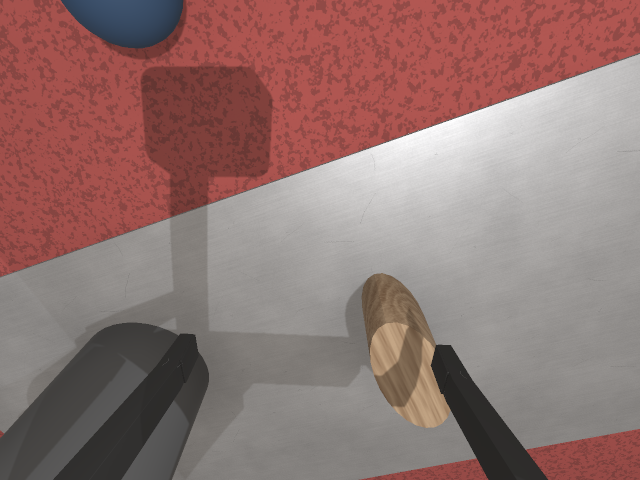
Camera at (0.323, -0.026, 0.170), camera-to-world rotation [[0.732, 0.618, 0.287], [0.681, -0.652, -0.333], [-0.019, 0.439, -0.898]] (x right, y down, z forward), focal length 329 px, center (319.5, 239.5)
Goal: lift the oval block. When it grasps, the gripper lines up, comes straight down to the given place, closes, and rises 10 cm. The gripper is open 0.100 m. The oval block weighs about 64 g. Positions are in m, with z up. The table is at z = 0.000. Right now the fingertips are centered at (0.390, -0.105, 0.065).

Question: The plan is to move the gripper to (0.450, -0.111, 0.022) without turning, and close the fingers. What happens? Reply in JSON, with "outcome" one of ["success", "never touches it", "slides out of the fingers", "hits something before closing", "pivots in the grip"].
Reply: {"outcome": "success"}

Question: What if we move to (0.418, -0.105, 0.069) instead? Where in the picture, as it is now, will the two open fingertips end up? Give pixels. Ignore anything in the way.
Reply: (248, 385) and (476, 395)

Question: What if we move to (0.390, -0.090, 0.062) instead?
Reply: (219, 320) and (459, 331)

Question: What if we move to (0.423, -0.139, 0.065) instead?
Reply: (215, 419) and (420, 428)

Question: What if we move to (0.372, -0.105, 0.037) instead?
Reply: (187, 283) and (393, 292)

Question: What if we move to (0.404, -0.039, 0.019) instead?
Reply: (328, 220) and (531, 229)

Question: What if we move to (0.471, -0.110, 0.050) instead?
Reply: (327, 409) and (512, 417)
